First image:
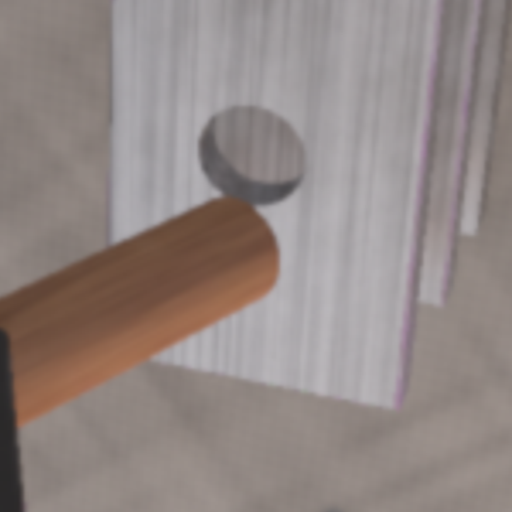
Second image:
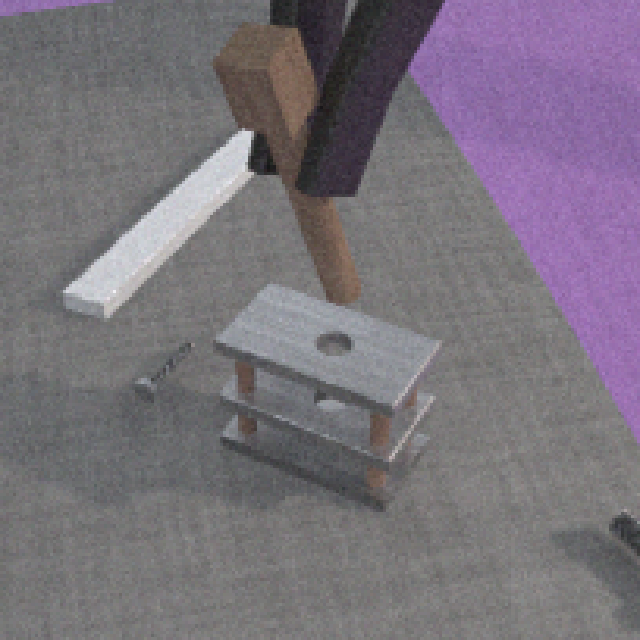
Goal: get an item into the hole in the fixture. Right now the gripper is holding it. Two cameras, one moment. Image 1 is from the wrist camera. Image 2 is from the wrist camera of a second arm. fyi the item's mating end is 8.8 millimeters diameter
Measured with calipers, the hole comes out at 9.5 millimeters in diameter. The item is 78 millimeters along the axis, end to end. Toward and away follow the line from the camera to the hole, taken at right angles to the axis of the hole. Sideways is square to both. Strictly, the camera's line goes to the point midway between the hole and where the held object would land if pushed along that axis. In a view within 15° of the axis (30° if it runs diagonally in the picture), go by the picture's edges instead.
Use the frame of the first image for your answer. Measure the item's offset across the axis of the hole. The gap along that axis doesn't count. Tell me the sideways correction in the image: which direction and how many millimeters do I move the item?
Left, 3 mm
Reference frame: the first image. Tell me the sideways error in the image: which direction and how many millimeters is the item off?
Right, 3 mm
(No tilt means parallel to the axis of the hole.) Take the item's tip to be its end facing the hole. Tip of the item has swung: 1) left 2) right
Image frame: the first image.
2
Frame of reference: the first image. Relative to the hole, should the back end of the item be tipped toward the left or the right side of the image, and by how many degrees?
Toward the right side, 20 degrees
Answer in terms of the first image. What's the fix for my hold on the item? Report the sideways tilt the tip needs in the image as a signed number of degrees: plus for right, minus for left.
-20°
